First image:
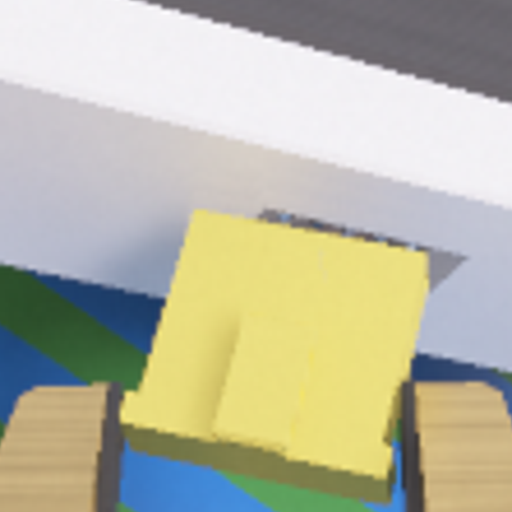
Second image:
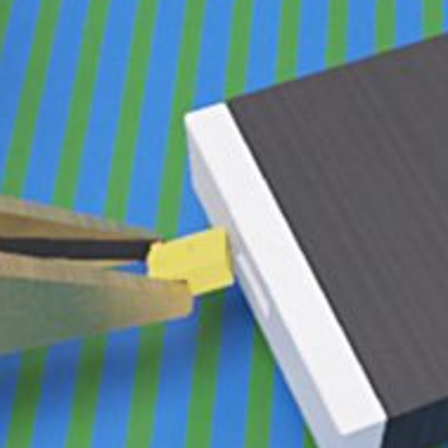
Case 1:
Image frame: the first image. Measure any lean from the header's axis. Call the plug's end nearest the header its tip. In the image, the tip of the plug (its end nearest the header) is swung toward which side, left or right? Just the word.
right
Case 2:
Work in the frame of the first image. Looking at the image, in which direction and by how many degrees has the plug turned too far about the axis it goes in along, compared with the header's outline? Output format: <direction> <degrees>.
counterclockwise 32
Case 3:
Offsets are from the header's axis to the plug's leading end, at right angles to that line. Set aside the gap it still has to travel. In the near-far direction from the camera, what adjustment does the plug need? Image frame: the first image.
Move it farther from the camera.
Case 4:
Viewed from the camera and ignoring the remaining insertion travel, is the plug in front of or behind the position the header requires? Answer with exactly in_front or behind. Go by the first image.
in_front
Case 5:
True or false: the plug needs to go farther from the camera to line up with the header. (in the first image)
True
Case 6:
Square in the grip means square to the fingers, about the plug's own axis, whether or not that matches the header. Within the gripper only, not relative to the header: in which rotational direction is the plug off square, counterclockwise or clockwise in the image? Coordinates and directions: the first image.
Counterclockwise
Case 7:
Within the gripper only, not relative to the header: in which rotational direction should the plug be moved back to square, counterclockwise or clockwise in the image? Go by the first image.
Clockwise
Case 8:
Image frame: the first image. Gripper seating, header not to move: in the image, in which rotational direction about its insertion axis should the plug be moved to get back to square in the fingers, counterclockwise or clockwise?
Clockwise
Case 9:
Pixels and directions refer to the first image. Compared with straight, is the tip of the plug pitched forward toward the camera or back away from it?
The tip is pitched forward toward the camera.
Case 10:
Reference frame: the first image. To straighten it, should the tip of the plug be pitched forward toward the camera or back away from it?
The tip should be pitched back away from the camera.
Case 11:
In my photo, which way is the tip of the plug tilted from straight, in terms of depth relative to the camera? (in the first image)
Toward the camera
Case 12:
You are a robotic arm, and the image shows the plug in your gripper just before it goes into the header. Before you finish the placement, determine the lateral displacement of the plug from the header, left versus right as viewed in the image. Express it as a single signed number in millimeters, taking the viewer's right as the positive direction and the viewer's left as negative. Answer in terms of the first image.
-3 mm
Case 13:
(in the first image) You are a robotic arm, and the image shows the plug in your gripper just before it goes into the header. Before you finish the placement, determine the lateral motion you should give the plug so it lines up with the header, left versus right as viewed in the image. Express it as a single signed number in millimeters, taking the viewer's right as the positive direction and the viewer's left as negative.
+3 mm
